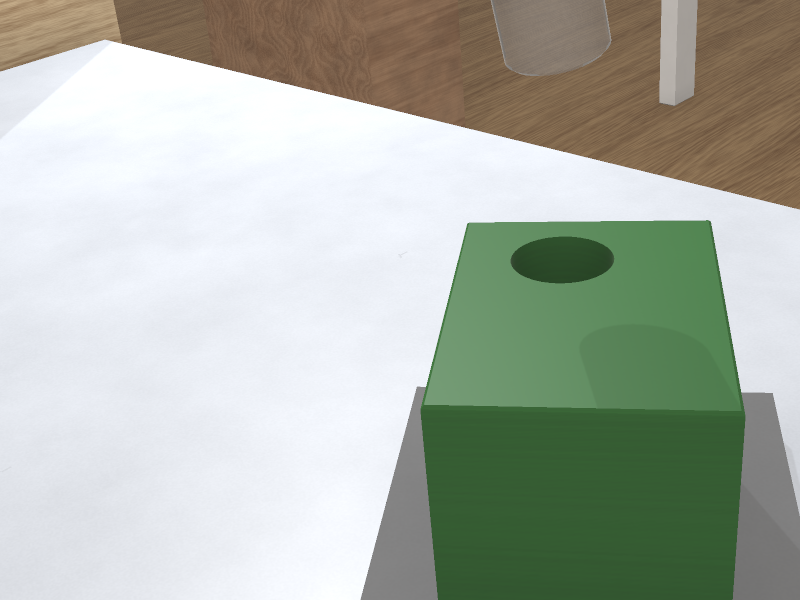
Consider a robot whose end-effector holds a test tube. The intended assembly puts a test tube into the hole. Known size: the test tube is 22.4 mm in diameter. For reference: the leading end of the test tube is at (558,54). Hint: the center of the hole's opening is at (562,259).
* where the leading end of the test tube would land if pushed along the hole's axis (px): (562,247)
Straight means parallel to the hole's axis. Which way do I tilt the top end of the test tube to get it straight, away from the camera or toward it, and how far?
Away from the camera, 5 degrees
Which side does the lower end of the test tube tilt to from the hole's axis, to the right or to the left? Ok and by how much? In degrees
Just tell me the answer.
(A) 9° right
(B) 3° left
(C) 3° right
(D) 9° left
A
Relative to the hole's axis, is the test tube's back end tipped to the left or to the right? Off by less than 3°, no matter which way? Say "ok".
left
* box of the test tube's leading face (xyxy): [510, 34, 606, 76]
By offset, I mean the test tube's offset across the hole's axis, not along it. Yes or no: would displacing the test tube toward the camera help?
Yes
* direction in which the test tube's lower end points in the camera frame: [0.25, 0.82, 0.52]
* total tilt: 11°
